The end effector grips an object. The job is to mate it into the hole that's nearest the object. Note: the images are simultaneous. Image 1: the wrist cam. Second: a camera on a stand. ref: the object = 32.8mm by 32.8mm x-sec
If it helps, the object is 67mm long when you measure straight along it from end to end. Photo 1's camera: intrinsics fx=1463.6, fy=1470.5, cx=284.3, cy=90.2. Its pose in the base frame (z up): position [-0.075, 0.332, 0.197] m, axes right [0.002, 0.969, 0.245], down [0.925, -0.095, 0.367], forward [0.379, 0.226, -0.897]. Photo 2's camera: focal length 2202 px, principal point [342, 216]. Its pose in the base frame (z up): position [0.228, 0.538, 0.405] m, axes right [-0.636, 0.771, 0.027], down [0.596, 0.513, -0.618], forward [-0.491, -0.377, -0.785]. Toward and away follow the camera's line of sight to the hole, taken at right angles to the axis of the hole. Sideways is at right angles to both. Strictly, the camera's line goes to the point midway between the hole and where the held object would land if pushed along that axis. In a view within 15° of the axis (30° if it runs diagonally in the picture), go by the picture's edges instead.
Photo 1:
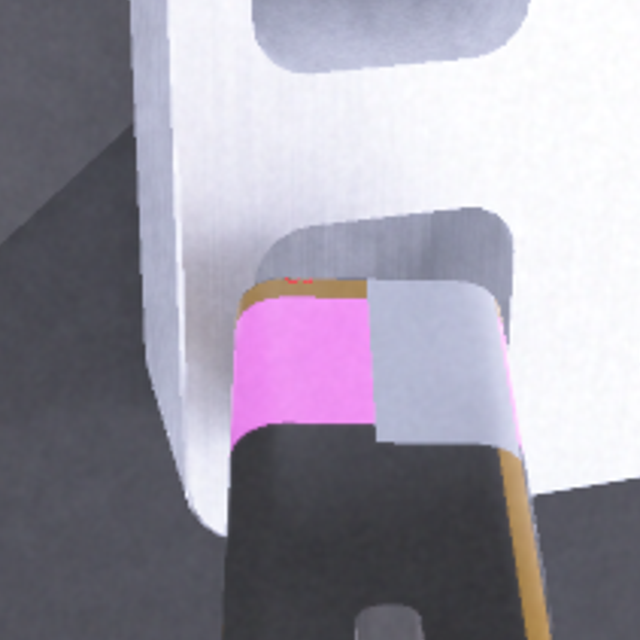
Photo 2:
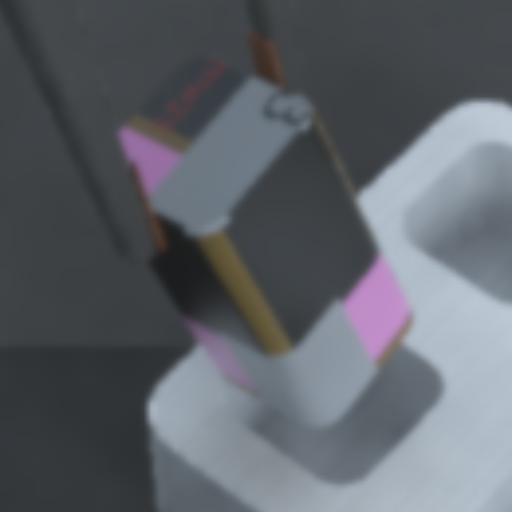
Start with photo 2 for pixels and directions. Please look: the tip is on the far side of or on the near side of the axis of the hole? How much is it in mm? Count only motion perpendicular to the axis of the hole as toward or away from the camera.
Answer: Far side, 4.9 mm
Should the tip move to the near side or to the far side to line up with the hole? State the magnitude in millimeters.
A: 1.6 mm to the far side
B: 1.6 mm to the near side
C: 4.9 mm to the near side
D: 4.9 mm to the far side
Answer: C
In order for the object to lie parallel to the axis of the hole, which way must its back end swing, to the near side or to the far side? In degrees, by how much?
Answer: Far side, 1 deg
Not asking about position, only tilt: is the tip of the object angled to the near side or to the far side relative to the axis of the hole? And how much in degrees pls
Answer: Far side, 1 deg
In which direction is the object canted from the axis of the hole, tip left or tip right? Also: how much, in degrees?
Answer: Right, 19 deg
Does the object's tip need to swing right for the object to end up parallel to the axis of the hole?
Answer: No
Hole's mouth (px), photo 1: [385, 336]
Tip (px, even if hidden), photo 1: [363, 371]
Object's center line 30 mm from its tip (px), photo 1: [374, 567]
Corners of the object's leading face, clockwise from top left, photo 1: [242, 277], [497, 282], [473, 456], [241, 452]
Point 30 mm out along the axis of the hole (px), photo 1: [464, 468]
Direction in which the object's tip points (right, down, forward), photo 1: [0.00, -0.57, 0.82]
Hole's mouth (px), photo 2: [333, 390]
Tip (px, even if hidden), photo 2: [316, 342]
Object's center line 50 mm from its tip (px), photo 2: [231, 195]
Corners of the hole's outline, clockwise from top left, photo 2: [206, 398], [322, 288], [459, 381], [346, 499]
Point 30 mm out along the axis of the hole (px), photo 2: [337, 302]
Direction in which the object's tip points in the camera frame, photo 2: [0.30, 0.58, 0.76]
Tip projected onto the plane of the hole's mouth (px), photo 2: [315, 369]
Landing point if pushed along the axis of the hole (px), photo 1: [342, 332]
